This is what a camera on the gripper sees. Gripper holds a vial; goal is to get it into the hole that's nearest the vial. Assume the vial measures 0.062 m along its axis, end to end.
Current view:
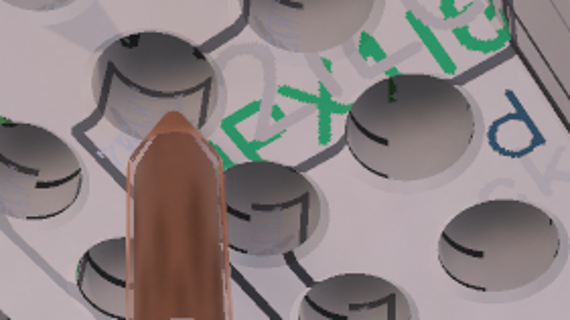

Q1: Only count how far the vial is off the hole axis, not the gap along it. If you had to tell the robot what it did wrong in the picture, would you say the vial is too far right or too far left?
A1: I'd say it's too far right.
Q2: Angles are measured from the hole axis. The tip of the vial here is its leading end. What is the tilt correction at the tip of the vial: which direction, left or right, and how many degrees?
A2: Right, 6.8°
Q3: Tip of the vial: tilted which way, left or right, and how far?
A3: 6.8° to the left
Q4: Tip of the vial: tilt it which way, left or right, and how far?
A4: 6.8° to the right
